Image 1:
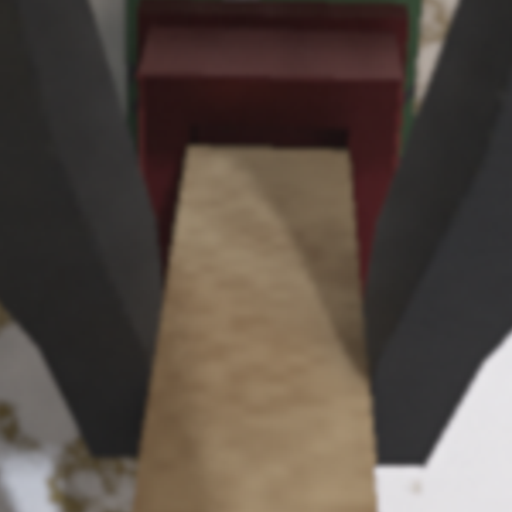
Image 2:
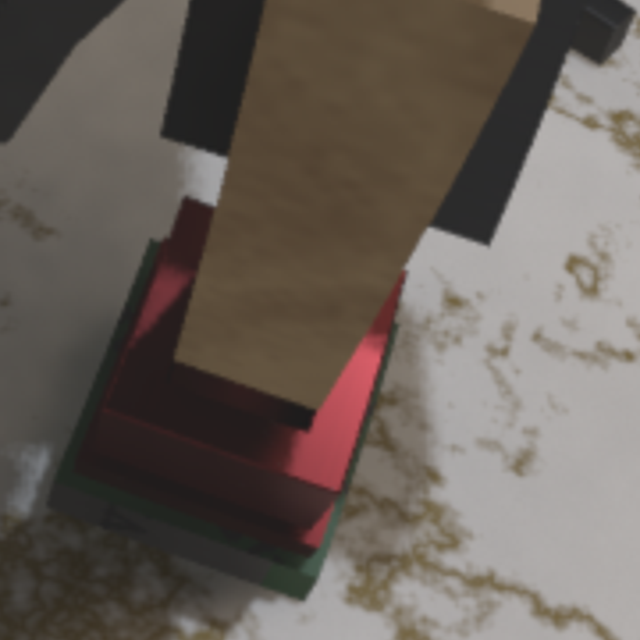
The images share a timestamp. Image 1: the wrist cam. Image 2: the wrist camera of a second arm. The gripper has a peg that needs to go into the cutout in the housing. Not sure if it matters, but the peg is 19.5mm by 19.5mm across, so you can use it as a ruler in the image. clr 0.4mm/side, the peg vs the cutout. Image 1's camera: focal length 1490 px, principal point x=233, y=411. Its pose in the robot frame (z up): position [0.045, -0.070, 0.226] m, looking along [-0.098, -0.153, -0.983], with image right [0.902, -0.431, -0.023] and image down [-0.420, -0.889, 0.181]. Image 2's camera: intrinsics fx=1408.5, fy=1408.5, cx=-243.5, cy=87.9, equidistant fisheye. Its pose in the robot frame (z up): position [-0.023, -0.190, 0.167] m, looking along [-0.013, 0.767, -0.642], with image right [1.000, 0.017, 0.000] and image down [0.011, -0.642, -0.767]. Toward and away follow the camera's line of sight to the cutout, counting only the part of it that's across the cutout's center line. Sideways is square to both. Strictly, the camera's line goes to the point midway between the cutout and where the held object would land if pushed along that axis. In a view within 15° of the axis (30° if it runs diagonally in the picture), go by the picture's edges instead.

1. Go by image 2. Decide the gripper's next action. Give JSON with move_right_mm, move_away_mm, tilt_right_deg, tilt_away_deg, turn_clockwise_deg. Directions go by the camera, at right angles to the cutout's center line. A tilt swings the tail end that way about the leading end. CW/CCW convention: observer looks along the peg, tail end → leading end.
{"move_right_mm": 0.1, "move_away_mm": -0.2, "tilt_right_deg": 0, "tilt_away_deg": 0, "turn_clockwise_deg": 0}
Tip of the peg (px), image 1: x=266, y=222
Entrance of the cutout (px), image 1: x=267, y=199
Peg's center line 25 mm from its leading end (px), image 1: x=262, y=315
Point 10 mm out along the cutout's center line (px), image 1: x=266, y=232
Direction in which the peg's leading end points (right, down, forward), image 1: [0.03, -0.52, 0.85]
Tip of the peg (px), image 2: x=270, y=316
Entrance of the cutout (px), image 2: x=261, y=339
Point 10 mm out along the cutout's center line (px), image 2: x=273, y=310
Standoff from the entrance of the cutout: 7.5 mm
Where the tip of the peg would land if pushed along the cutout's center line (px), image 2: x=261, y=337
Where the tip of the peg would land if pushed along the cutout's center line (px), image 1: x=266, y=198

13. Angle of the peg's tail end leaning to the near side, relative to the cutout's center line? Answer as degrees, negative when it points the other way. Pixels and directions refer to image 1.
0
